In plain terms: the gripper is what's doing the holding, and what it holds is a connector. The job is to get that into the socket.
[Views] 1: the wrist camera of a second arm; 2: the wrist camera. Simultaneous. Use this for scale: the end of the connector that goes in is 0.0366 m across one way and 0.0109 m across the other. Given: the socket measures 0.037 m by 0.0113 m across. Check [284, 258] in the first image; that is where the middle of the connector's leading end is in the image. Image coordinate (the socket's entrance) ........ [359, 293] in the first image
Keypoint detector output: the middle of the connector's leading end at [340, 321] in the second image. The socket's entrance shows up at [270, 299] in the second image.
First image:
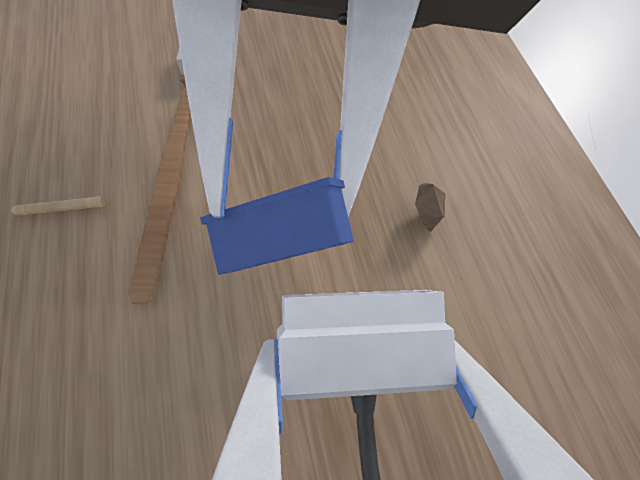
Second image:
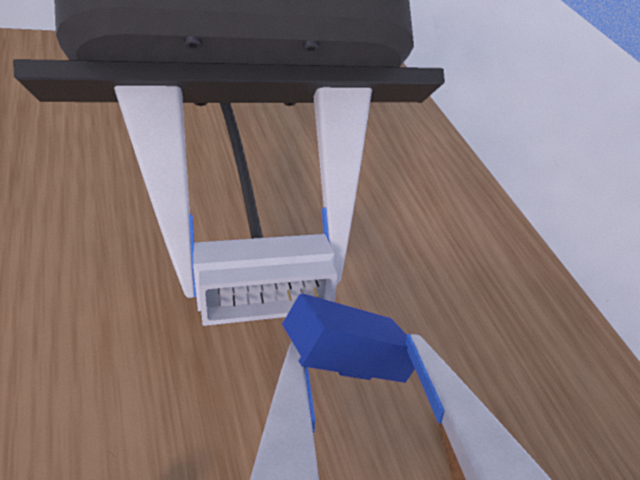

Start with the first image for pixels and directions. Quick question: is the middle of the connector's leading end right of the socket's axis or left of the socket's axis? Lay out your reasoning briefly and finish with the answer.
Leading end at [284, 258], socket at [359, 293]
Gap along the axis ≈ 9.7 mm
Pushed straight in, it lands at [285, 295]
Its miss has a component of 73.9 px left
Scale that way ≈ 3.82 px/mm
Offset = 73.9 / 3.82 = 19.3 mm
Answer: Left

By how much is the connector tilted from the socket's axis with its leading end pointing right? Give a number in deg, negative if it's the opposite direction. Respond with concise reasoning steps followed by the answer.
Leading end at [284, 258]
10 mm back along its center line: [276, 222]
If it were straight, that would be at [284, 221]
The difference has a component of 7.8 px left
At about 3.77 px/mm, that's 7.8 / 3.77 = 2.1 mm
Its rear end leans asin(2.1 / 10) = 12° that way, so its leading end points right
Answer: 12

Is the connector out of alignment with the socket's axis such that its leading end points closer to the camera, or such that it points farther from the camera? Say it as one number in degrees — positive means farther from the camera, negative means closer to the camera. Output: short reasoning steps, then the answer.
If it were straight, the connector would be seen about 92° from end-on
It's seen about 91° from end-on
Its rear end leans 92 - 91 = 1° closer to the camera, so its leading end points farther from the camera
Answer: 1

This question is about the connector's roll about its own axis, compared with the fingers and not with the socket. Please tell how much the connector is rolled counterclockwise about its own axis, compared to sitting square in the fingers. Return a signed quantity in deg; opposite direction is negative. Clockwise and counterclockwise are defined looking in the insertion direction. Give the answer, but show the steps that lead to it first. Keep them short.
Across its leading end, its midline runs from [227, 273] to [349, 242]
Square in the fingers, that would run from [215, 275] to [351, 243]
So it's rolled about 29° clockwise
Answer: -29

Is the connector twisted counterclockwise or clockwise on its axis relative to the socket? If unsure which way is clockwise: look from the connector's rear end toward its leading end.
Clockwise

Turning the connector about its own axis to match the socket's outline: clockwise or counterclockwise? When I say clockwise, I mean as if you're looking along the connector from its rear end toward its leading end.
Counterclockwise

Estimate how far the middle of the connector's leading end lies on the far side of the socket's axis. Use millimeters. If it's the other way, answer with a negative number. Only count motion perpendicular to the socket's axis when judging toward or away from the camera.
0.6

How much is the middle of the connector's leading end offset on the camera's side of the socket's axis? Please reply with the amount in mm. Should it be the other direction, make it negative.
-0.6
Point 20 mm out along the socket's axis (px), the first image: [356, 217]
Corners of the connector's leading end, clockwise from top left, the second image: [299, 291], [392, 318], [374, 345], [280, 325]
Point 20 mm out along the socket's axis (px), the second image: [280, 345]
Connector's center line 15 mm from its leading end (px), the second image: [366, 355]
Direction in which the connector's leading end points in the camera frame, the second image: [-0.42, -0.45, 0.79]
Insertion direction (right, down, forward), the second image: [-0.23, -0.47, 0.85]
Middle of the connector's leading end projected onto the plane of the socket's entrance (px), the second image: [332, 301]

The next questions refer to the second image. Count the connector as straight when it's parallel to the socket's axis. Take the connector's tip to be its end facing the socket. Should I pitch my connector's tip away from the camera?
Yes.

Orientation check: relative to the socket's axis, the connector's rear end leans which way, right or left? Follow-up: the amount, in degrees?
Right, 12 degrees

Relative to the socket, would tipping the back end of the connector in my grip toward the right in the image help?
No
